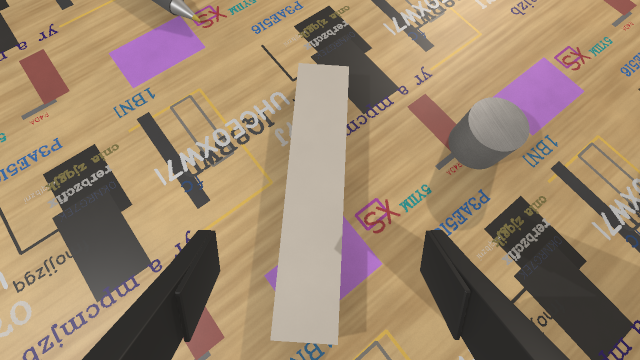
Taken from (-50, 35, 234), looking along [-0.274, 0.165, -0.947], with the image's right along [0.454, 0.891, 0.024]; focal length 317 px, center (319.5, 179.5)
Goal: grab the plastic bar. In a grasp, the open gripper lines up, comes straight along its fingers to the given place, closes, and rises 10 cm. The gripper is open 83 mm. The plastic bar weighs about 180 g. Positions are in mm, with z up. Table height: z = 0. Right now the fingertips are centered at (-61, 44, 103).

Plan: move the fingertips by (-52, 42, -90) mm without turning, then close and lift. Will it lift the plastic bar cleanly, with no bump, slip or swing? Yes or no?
Yes

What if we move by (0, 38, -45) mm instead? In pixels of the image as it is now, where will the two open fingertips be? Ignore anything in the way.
(306, 227) and (453, 227)

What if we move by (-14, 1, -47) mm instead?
(234, 236) and (382, 236)
